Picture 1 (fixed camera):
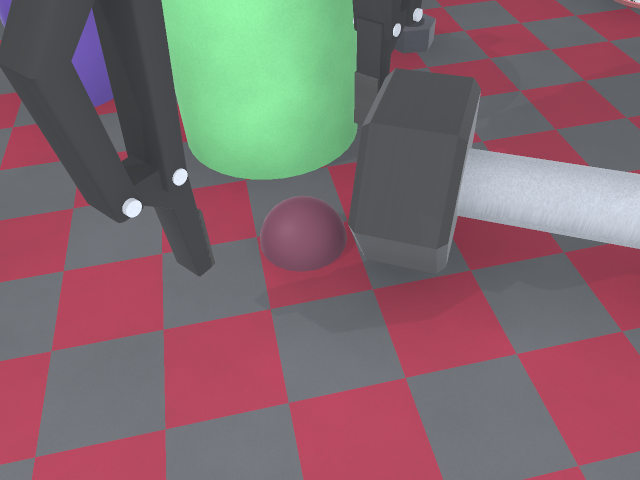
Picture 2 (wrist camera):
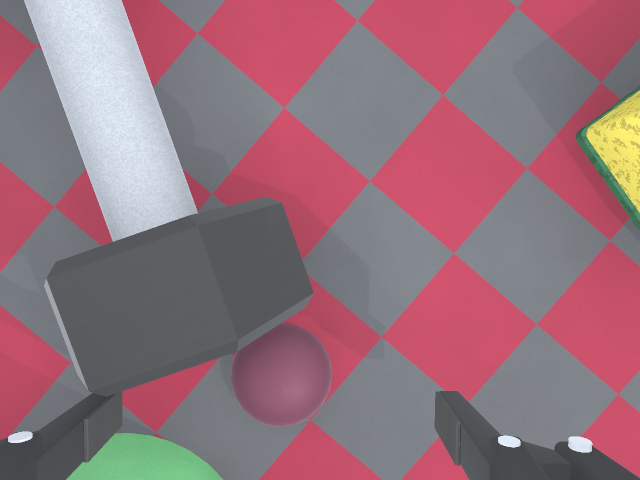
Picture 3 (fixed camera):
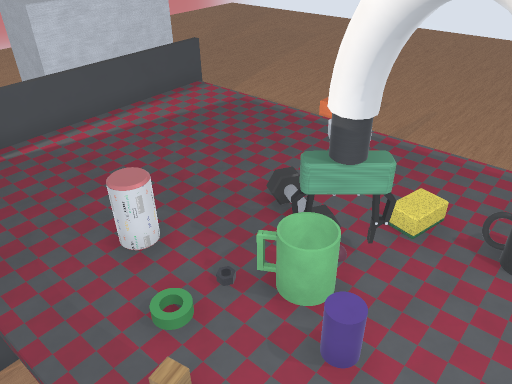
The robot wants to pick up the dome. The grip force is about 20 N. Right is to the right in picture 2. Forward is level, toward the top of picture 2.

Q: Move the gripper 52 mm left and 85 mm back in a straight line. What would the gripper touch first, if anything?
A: The mug
